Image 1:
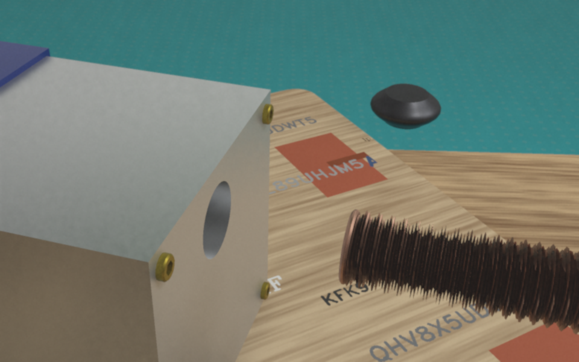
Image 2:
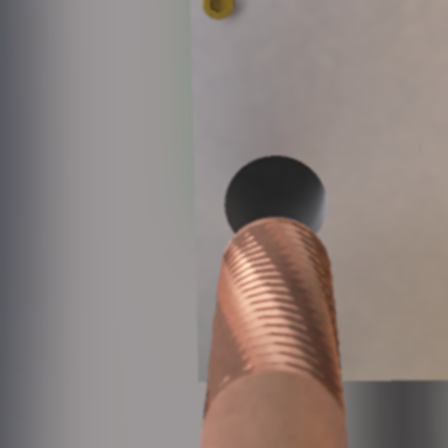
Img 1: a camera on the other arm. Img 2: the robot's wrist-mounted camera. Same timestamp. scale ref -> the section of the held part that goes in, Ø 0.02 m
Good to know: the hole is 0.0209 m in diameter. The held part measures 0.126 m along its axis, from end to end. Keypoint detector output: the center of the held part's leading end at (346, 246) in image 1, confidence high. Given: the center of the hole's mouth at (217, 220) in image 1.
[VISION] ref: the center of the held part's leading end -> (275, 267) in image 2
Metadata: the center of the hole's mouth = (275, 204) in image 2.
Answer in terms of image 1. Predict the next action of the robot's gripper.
It's lined up and straight, so push it straight in.
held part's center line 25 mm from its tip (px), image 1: (446, 265)
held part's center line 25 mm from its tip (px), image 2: (275, 323)
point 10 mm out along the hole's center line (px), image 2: (275, 220)
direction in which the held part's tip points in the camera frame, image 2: [-0.03, -0.25, 0.97]
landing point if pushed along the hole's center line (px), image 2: (276, 206)
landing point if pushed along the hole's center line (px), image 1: (217, 220)
